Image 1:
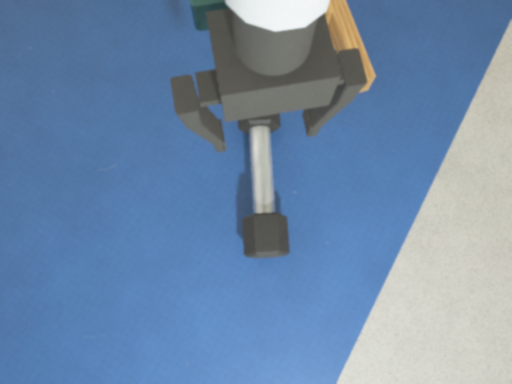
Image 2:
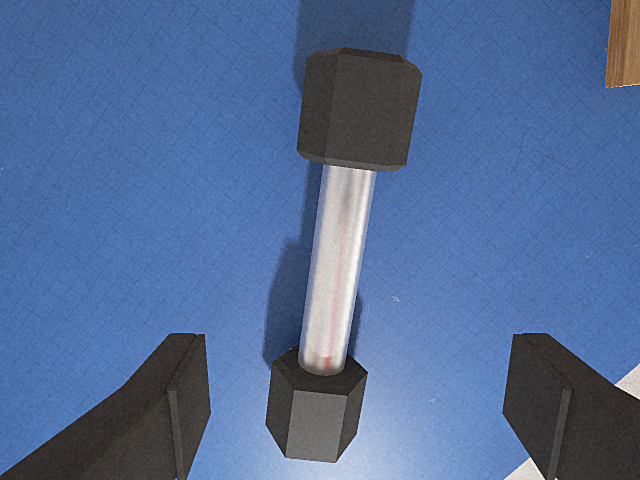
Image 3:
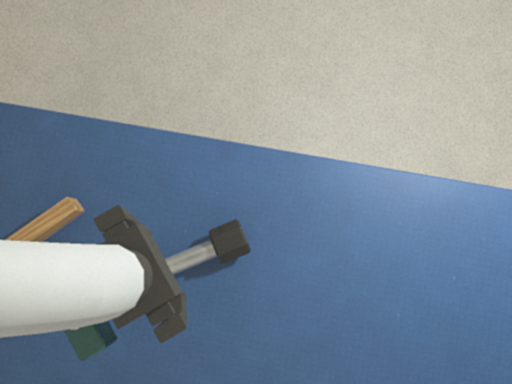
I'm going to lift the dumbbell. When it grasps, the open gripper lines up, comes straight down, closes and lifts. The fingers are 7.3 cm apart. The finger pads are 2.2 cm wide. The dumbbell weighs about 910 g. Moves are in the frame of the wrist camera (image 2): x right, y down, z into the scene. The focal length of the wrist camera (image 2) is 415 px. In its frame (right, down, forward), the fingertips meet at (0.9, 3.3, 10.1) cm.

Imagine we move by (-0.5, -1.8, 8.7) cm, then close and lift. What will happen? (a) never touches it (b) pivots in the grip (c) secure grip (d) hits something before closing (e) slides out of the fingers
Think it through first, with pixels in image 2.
Open fingertips: (247, 272) and (408, 272)
Their height above the table: 3.1 cm
Way in: clear.
The fingers overlap it by 0.2 cm from their tips.
They meet a corner or a slope.
That's too steep for friction to hold.
Answer: e
